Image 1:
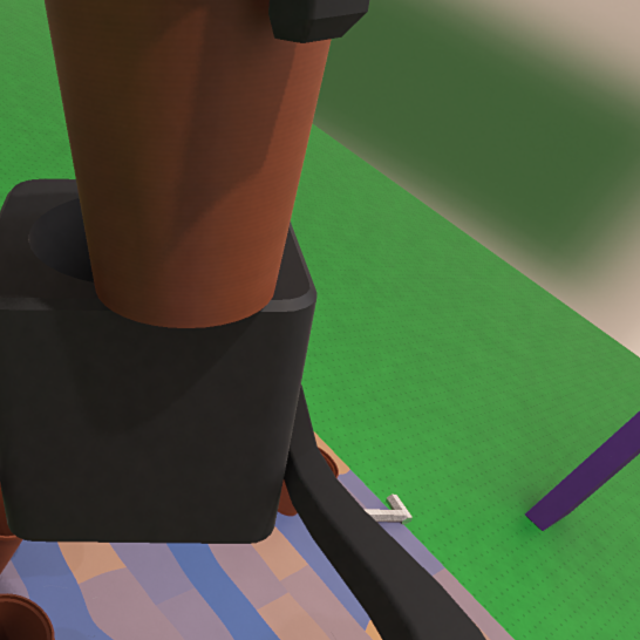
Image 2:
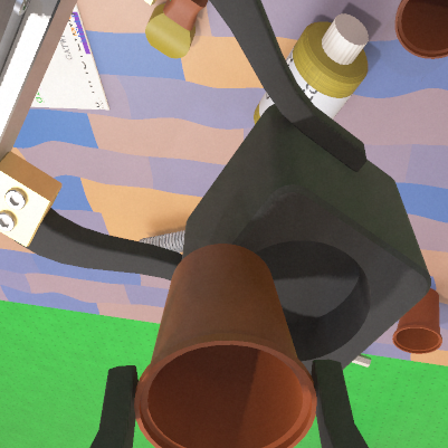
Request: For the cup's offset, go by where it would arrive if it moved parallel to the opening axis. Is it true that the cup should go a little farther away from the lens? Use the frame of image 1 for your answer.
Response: Yes
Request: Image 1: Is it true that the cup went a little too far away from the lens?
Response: No
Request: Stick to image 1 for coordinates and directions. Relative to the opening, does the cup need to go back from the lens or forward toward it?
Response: Back from the lens, 17.6 mm.
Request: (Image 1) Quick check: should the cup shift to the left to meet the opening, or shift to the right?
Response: It should shift to the left.
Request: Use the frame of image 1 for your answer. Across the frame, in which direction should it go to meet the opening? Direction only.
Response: left
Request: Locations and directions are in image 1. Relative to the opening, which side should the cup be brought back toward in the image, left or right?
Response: Left
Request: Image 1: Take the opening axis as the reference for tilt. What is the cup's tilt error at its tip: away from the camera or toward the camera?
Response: The tip is off by 2° toward the camera.
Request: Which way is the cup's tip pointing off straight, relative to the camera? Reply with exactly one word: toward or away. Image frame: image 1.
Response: toward
